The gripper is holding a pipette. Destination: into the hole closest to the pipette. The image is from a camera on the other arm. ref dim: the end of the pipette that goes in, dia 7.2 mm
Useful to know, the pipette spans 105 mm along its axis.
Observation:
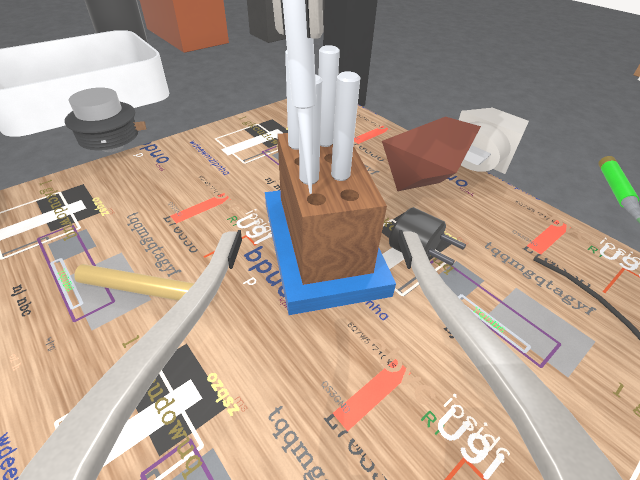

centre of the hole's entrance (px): x=316, y=199
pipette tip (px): x=310, y=193
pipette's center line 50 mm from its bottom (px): x=304, y=100
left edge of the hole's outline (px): x=306, y=199
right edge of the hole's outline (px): x=326, y=199
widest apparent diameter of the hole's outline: 19 px
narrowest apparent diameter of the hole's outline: 12 px
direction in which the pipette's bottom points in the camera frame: [0.04, 0.76, 0.65]
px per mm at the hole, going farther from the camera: 1.2
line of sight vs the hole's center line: 51.4 deg
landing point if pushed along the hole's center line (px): x=310, y=196
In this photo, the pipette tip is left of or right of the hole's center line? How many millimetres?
left, 3.2 mm
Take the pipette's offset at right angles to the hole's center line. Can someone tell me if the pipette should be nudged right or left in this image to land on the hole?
It should be nudged right.
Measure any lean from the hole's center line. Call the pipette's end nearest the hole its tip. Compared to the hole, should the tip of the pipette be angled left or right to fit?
Left.
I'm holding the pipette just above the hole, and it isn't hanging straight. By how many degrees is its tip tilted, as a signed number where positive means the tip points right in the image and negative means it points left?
4.2°
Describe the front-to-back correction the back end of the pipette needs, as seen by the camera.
Leaning toward the camera
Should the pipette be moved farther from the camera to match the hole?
No
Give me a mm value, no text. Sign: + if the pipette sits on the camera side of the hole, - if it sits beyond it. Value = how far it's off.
-2.1
